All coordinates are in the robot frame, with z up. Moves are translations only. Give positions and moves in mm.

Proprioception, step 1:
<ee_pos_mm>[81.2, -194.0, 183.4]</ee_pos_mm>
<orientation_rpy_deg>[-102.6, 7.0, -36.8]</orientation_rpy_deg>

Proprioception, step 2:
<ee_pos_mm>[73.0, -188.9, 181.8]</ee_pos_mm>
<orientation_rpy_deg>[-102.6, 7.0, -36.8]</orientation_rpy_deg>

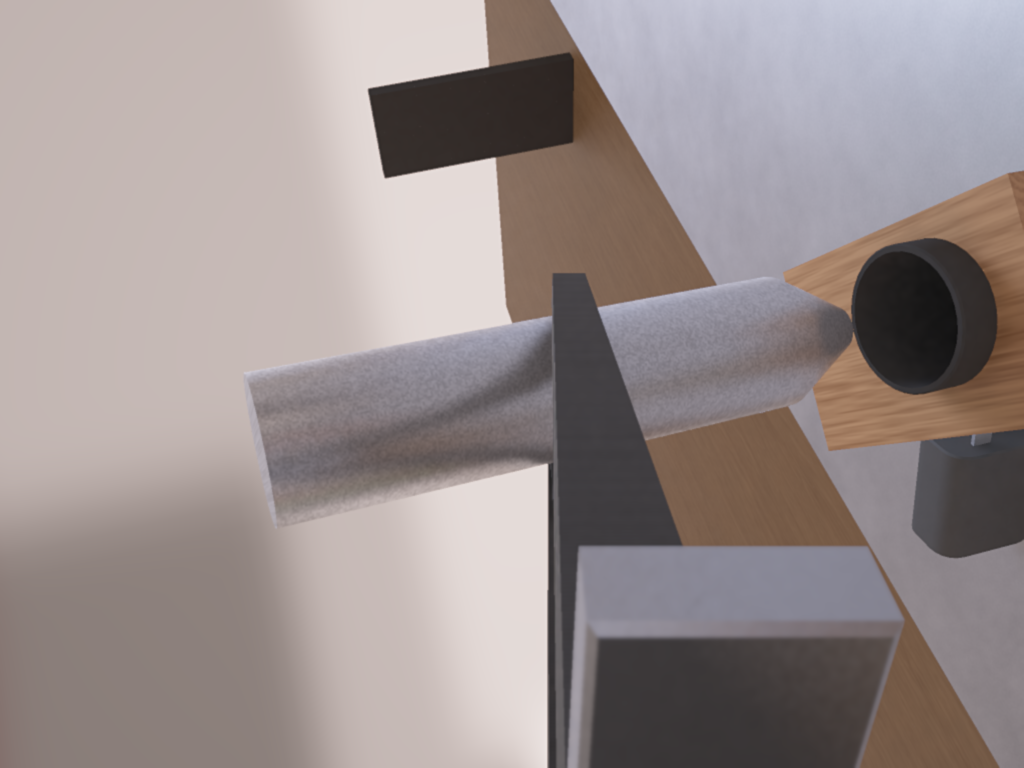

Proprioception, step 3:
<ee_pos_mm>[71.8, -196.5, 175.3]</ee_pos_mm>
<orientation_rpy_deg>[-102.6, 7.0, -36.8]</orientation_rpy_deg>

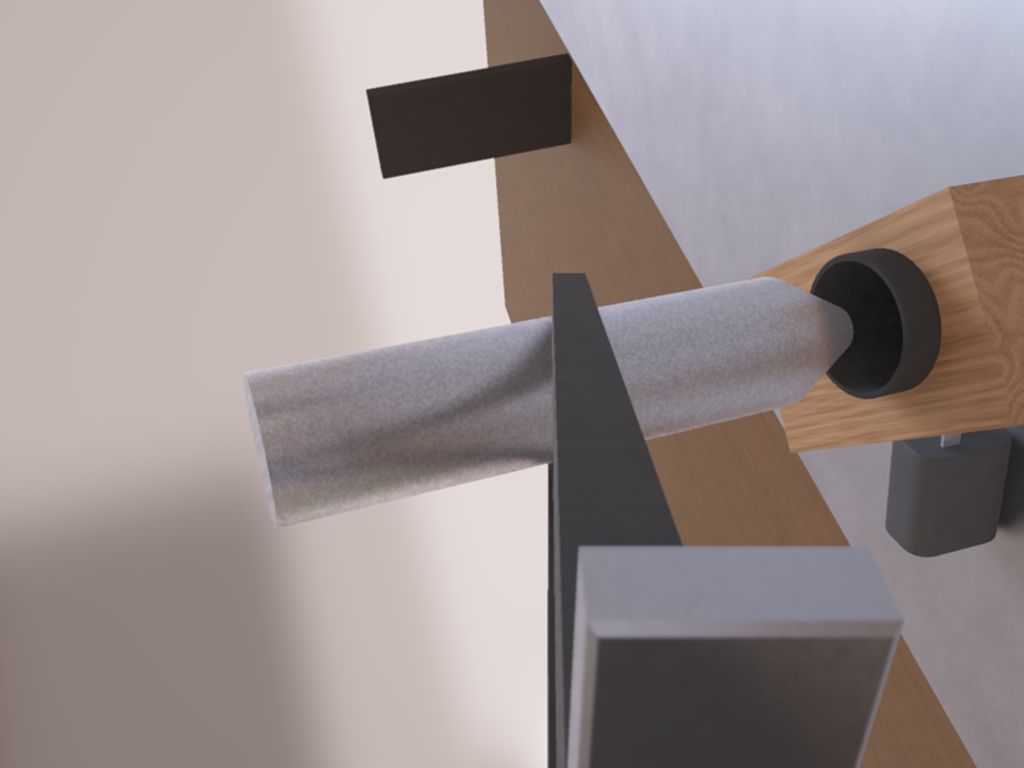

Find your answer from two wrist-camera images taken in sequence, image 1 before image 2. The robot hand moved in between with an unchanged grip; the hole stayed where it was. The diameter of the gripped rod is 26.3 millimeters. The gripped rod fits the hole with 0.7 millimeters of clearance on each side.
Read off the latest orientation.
[-102.6, 7.0, -36.8]

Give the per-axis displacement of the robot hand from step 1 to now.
[-9.4, -2.5, -8.1]
